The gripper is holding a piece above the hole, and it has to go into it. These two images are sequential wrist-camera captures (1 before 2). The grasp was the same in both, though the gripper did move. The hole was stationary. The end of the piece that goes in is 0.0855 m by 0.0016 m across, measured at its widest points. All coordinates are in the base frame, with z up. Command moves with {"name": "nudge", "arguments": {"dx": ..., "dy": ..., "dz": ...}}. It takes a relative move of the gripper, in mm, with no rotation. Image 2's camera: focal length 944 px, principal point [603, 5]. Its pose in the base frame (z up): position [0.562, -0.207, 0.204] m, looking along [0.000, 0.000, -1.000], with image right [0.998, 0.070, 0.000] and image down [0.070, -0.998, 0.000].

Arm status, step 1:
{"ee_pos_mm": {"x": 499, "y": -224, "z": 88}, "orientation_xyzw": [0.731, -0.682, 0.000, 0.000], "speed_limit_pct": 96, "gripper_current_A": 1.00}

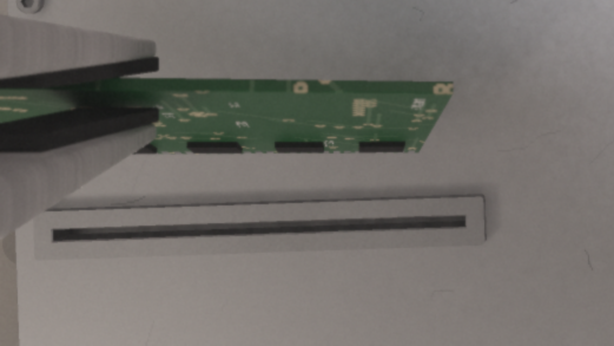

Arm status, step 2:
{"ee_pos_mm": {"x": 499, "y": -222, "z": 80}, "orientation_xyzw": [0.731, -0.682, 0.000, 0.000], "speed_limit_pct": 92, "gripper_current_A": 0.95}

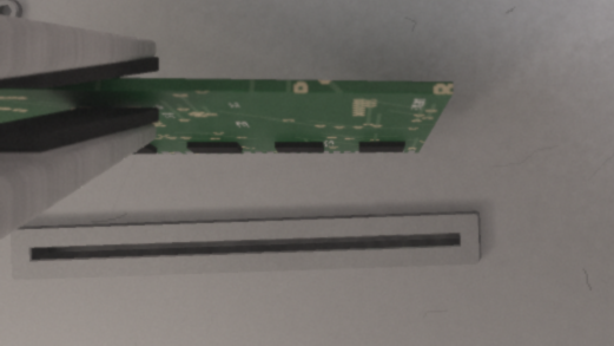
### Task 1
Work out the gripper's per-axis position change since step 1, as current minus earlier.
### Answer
{"x": 0, "y": 2, "z": -8}
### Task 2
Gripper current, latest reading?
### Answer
0.95 A
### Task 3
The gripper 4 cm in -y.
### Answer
{"name": "nudge", "arguments": {"dx": 0, "dy": -40, "dz": 0}}
